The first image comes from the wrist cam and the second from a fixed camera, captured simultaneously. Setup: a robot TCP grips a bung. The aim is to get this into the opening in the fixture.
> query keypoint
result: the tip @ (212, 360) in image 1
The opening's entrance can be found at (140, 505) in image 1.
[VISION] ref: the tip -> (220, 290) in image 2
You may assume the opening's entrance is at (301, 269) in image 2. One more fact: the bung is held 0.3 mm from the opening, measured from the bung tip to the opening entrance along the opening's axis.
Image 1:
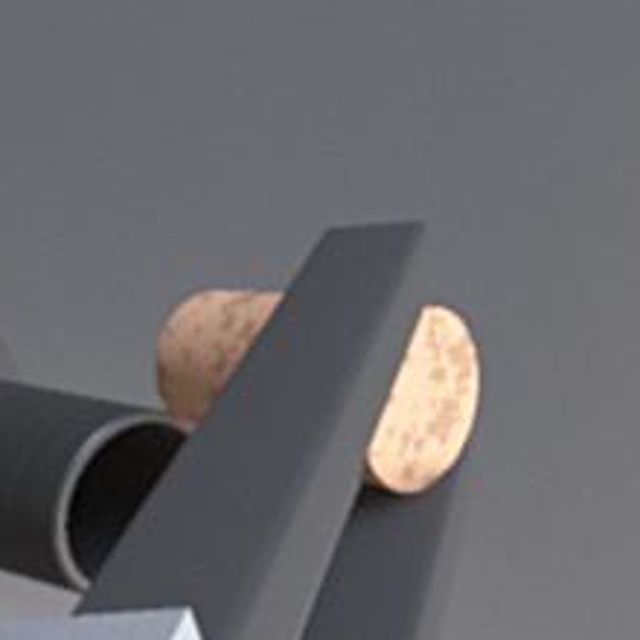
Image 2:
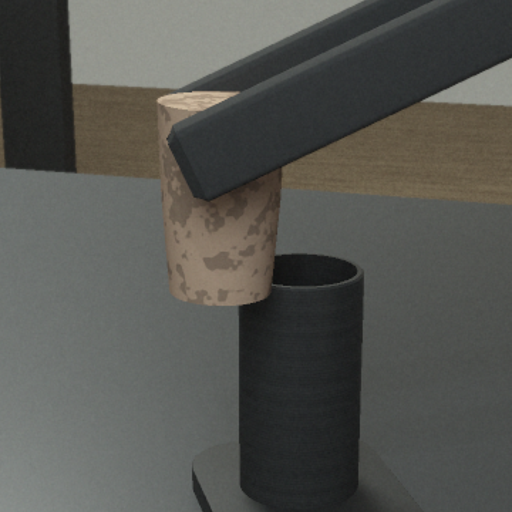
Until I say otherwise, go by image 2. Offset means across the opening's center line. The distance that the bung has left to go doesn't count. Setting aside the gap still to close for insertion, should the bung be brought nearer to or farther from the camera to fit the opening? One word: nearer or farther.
farther
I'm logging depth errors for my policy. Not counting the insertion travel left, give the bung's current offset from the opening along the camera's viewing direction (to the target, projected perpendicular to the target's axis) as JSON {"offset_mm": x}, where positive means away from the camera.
{"offset_mm": -14}
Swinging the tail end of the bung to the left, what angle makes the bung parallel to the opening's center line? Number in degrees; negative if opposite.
1
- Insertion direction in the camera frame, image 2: [0.00, 0.94, 0.33]
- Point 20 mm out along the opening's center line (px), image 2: (302, 166)
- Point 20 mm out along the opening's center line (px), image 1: (265, 536)
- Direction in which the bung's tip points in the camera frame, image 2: [-0.02, 0.94, 0.33]
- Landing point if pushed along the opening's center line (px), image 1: (210, 359)
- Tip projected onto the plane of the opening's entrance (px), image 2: (220, 291)
